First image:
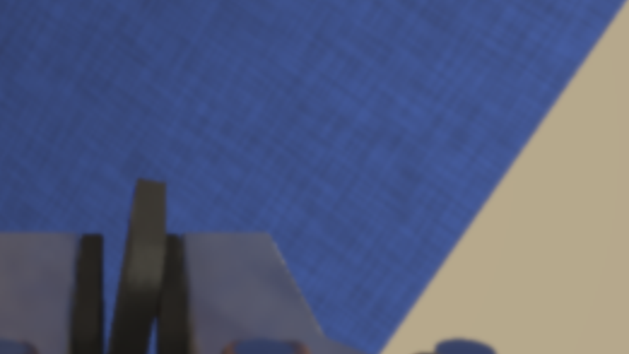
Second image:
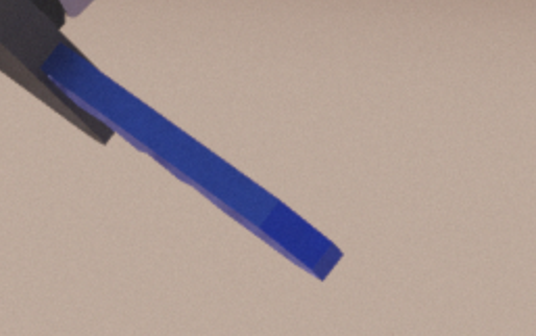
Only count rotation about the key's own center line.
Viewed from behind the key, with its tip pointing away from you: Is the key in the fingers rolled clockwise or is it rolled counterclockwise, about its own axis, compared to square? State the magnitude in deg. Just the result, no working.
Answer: clockwise, 9°

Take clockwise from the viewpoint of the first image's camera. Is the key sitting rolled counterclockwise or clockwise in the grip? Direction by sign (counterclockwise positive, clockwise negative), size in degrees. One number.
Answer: -9

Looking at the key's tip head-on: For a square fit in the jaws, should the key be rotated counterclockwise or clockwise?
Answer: clockwise
